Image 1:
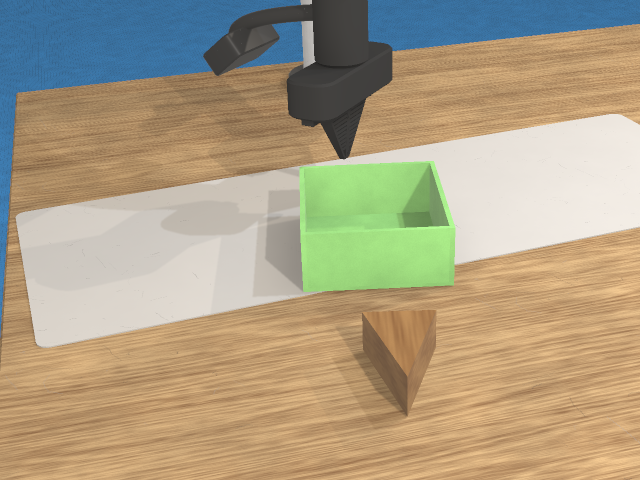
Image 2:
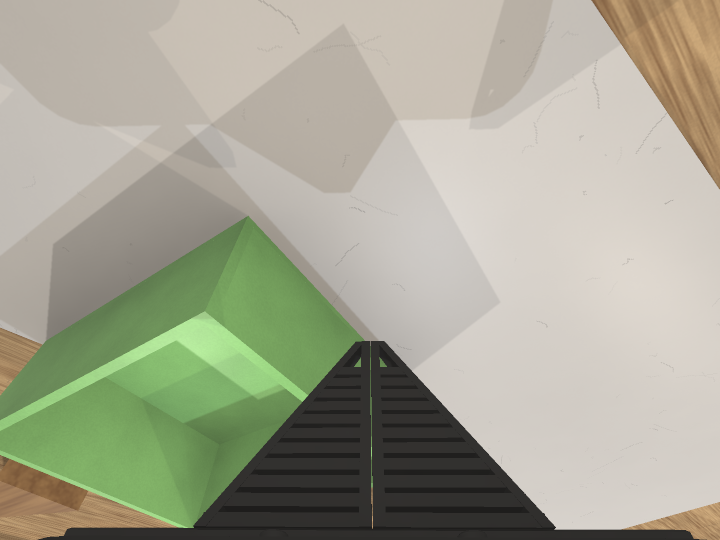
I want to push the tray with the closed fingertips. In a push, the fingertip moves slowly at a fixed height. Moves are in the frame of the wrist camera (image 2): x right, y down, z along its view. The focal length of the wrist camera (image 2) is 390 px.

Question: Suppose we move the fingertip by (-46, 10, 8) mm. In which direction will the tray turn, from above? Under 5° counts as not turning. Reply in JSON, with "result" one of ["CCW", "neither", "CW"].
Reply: {"result": "CCW"}

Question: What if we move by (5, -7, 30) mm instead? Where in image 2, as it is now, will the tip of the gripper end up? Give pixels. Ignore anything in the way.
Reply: (380, 312)

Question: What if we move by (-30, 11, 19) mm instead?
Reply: (286, 367)
